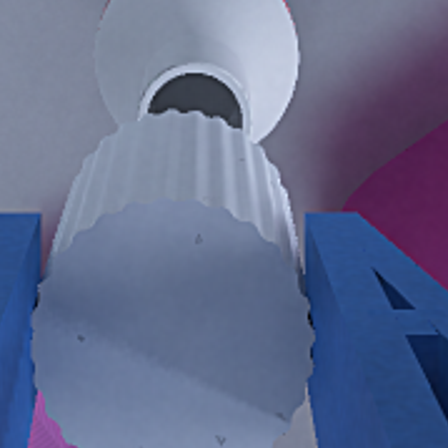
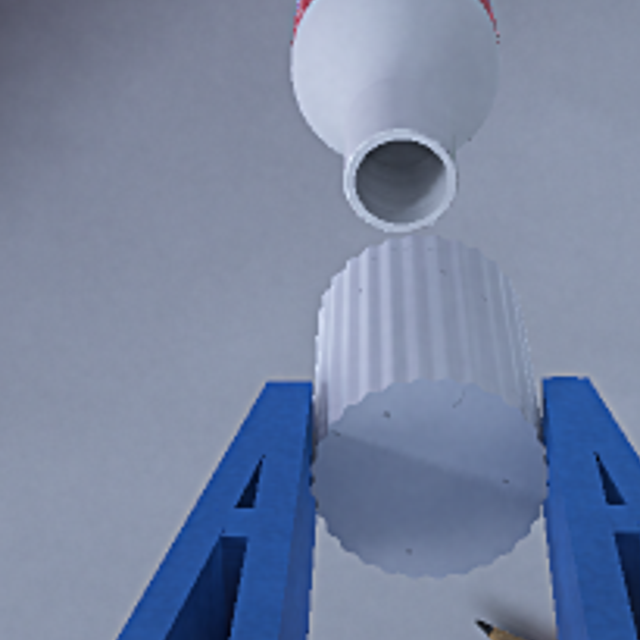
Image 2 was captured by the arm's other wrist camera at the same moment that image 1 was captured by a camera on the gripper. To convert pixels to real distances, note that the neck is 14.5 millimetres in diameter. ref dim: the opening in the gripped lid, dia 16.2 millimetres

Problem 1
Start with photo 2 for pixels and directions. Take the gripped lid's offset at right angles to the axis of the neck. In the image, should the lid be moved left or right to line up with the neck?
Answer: Left
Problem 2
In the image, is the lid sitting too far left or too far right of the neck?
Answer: Right
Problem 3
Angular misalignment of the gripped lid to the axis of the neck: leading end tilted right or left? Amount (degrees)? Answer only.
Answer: 0 degrees
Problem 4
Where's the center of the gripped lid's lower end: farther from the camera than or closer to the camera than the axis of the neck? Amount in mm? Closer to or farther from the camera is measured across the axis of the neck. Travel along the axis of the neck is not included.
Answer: closer, 0.6 mm
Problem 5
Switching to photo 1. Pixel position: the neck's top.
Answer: (194, 121)
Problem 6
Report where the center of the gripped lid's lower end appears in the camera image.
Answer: (178, 223)
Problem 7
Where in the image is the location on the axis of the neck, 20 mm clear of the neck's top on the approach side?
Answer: (193, 172)
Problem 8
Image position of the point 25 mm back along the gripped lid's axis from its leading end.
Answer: (171, 341)
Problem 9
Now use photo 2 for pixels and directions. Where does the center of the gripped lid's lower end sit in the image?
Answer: (420, 325)
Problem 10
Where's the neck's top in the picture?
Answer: (401, 182)
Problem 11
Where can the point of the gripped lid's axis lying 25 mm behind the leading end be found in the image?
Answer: (430, 478)
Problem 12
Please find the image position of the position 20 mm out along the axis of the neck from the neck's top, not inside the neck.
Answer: (405, 263)
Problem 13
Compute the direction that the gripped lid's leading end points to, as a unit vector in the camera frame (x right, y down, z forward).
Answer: [-0.01, -0.33, 0.94]
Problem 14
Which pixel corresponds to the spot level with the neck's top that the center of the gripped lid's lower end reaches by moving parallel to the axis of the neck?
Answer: (411, 177)
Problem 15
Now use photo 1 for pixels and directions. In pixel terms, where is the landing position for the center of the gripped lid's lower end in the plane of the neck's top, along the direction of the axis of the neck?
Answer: (184, 126)
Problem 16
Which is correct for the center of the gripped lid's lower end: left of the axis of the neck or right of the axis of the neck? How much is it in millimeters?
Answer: left, 1.3 mm
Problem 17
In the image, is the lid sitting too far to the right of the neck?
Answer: No
